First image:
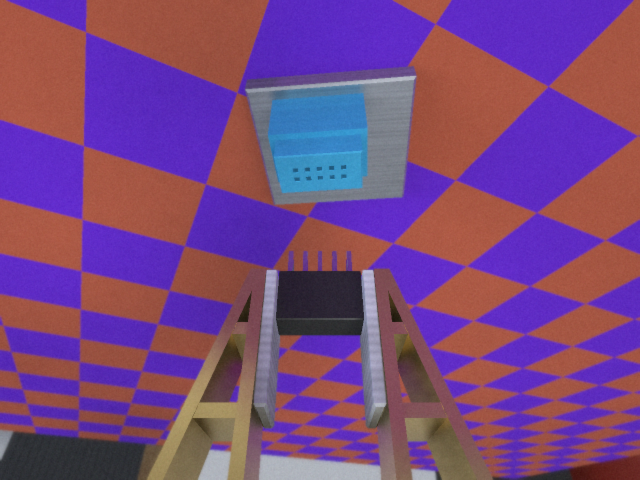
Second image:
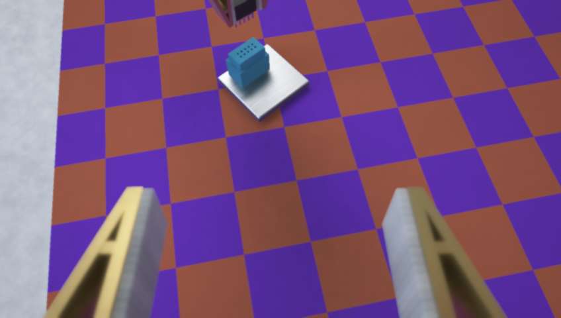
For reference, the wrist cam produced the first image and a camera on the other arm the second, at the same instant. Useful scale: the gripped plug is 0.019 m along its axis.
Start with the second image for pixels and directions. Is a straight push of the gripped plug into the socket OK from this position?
Not yet. Roll the gripped plug 5° counterclockwise, as seen from its back end. Then guide it straight in.
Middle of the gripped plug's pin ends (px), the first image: (319,256)
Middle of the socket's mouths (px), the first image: (319,173)
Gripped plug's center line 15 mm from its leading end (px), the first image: (319,310)
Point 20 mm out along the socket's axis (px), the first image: (319,225)
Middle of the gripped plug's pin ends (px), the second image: (243,20)
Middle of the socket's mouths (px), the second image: (246,50)
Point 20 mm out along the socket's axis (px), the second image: (244,31)
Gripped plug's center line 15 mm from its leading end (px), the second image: (241,3)
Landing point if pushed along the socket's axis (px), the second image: (246,50)
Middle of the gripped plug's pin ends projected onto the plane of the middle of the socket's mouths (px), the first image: (319,173)
